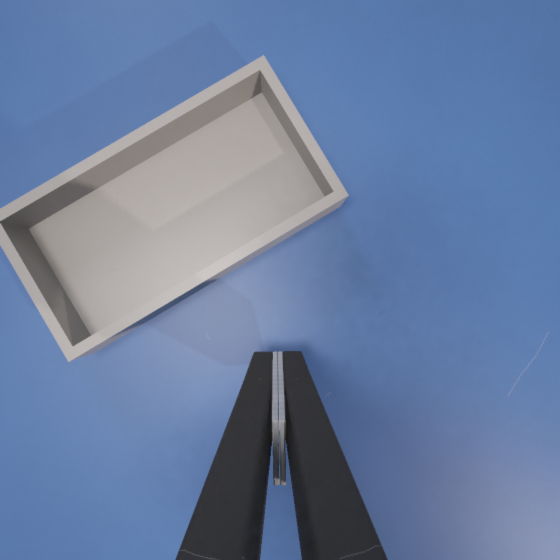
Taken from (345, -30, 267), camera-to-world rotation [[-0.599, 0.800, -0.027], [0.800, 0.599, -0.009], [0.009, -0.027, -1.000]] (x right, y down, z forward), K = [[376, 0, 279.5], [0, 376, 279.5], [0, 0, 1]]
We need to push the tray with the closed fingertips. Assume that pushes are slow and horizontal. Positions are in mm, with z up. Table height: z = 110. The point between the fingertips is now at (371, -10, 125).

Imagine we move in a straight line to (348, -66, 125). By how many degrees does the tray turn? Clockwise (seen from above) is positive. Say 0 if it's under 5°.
0
